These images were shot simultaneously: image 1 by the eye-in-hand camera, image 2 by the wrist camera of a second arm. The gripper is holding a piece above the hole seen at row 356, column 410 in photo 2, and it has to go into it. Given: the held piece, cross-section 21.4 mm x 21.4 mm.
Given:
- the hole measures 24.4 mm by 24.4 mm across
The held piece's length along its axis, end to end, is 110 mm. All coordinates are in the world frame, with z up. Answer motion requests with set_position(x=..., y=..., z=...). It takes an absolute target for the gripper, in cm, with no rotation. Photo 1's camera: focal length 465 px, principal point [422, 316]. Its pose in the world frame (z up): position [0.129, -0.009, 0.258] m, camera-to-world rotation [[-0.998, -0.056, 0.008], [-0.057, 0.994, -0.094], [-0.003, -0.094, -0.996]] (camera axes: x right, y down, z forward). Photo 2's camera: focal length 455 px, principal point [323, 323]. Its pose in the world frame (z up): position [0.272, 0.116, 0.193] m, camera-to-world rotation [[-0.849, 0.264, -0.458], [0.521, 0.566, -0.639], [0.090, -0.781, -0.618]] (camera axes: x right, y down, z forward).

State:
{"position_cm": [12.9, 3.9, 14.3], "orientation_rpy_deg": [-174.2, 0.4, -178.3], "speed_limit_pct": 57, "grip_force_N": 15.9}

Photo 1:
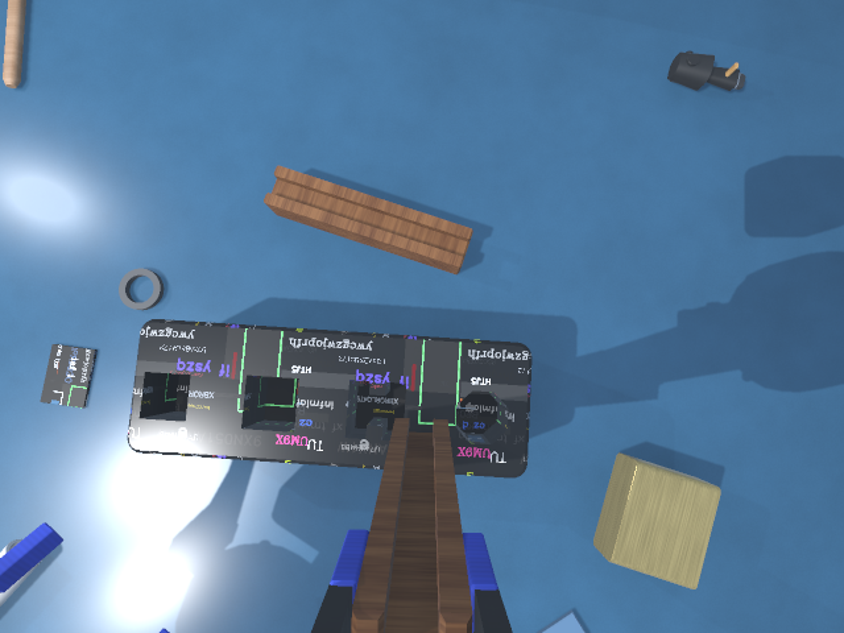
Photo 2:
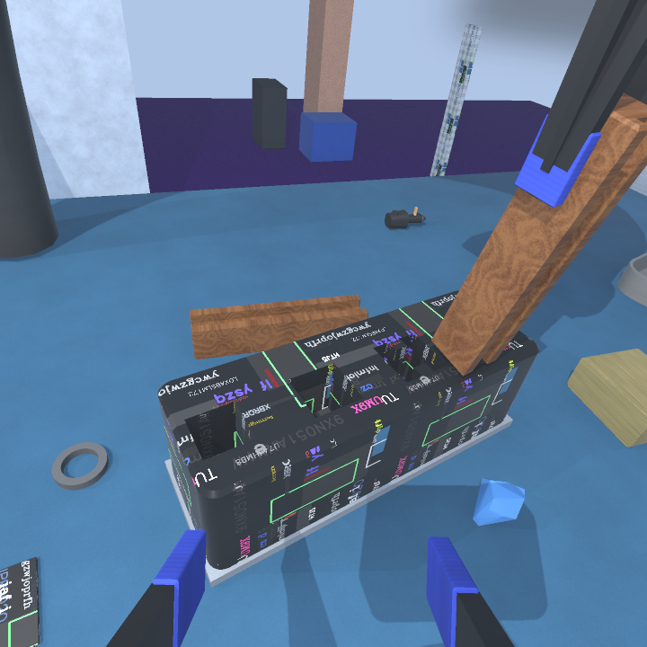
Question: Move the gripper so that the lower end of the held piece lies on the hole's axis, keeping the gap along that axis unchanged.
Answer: set_position(x=14.9, y=2.7, z=14.3)
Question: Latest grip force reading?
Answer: 15.9 N
